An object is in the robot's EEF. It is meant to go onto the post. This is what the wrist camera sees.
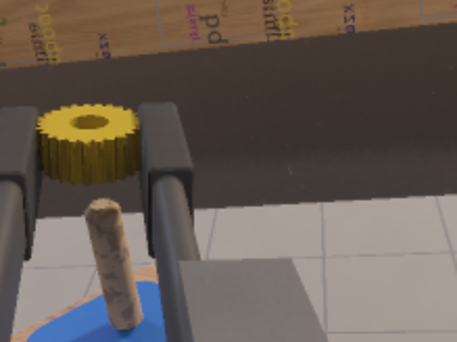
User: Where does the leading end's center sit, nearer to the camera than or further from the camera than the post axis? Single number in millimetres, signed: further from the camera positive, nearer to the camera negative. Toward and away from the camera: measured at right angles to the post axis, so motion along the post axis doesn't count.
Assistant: -3
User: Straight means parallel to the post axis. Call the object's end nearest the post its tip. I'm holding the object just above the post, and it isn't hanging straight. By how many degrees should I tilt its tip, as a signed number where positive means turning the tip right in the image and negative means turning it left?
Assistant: 10°
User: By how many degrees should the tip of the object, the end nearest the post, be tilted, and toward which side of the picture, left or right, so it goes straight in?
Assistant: 10° to the right
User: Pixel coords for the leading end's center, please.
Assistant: (90, 163)
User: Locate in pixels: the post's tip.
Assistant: (100, 203)
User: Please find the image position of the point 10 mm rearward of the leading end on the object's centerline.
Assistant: (89, 124)
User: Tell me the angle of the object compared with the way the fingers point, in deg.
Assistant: 90
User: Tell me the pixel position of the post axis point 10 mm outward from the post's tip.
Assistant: (92, 168)
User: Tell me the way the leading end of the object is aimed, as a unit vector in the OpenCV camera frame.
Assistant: [0.02, 0.92, 0.38]
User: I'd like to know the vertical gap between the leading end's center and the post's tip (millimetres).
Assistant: 13
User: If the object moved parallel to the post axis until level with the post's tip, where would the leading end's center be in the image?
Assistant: (101, 210)
